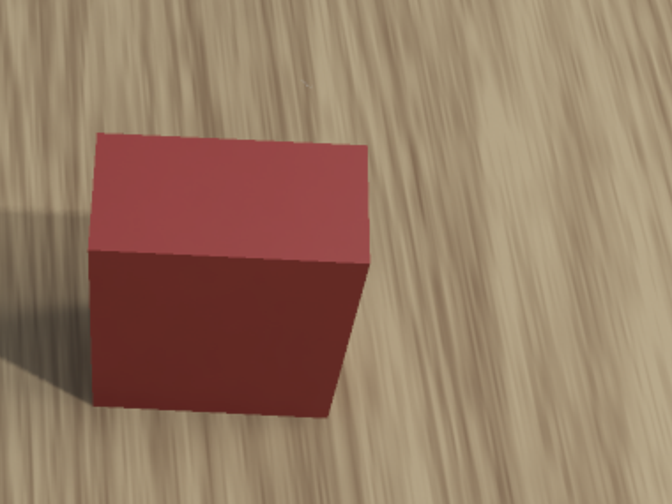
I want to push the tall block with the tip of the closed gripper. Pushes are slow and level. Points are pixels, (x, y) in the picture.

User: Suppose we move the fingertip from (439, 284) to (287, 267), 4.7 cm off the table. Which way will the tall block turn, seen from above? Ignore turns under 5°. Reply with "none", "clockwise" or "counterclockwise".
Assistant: none
